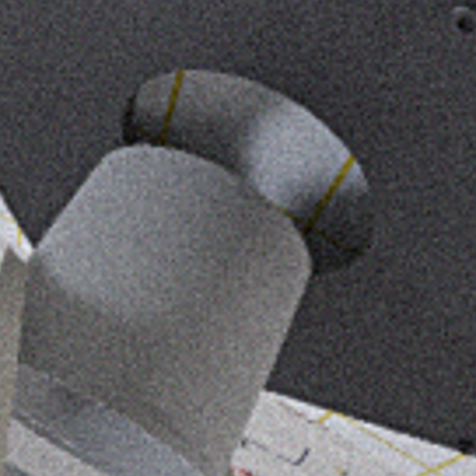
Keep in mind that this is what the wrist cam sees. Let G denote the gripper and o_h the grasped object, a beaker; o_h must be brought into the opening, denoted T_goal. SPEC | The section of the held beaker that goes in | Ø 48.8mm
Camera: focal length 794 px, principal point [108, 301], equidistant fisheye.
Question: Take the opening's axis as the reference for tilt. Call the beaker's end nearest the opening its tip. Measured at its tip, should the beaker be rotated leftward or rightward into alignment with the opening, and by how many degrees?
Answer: Rightward, 3°
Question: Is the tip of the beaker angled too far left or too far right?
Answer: Too far left
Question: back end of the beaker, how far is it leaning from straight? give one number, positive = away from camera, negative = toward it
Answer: +4°
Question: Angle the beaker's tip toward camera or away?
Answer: away
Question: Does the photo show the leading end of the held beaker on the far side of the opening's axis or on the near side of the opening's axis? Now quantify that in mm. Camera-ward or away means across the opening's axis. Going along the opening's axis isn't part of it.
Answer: Far side, 10.8 mm
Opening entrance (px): [242, 182]
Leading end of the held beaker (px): [199, 228]
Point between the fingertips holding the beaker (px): [110, 366]
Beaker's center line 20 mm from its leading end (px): [154, 307]
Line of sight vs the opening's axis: 54°
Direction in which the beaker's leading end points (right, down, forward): [0.48, -0.81, 0.35]
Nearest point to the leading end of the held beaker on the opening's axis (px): [225, 210]
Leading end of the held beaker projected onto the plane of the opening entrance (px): [216, 201]
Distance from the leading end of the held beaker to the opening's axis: 11.1 mm
